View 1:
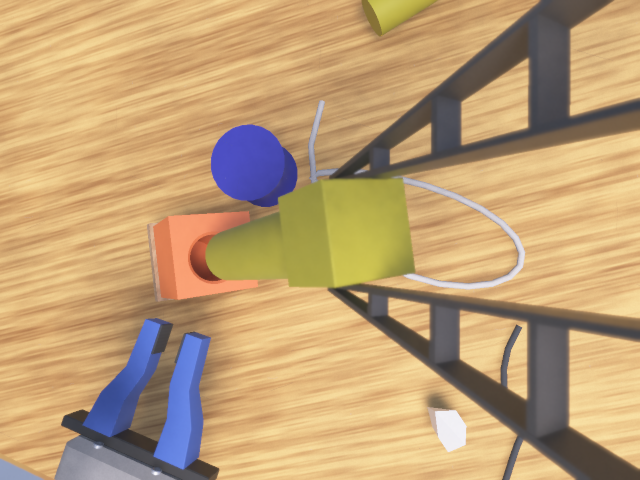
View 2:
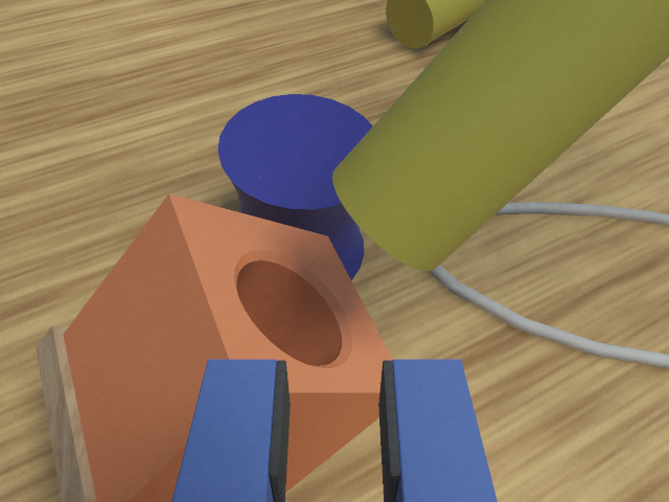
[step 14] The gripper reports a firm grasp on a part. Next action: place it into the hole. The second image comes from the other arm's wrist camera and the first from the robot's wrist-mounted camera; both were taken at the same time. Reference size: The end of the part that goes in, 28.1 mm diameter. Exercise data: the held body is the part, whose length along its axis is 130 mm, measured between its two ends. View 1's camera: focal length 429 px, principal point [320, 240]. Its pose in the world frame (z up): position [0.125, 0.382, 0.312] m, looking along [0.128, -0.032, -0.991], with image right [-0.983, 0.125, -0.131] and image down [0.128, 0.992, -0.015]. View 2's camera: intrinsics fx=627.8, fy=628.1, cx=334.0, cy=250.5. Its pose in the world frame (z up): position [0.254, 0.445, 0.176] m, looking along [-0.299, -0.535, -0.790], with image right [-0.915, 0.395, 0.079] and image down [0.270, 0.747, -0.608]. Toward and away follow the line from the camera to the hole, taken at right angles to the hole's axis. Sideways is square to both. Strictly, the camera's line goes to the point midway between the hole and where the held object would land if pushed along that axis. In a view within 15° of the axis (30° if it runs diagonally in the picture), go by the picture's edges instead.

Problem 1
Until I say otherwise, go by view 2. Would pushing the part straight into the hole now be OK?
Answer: Yes. It's lined up and straight, so slide it straight in.
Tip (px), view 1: [230, 255]
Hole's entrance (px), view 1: [214, 257]
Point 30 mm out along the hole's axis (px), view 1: [230, 254]
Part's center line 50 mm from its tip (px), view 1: [266, 248]
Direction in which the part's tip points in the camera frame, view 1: [-0.50, 0.09, 0.86]
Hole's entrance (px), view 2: [296, 306]
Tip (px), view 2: [387, 216]
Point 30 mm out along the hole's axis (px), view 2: [386, 215]
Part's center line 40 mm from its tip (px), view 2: [541, 60]
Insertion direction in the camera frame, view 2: [-0.63, 0.64, 0.44]
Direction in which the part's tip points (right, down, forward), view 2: [-0.63, 0.64, 0.44]
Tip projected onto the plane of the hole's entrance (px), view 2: [296, 307]
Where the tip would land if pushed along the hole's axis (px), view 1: [214, 258]
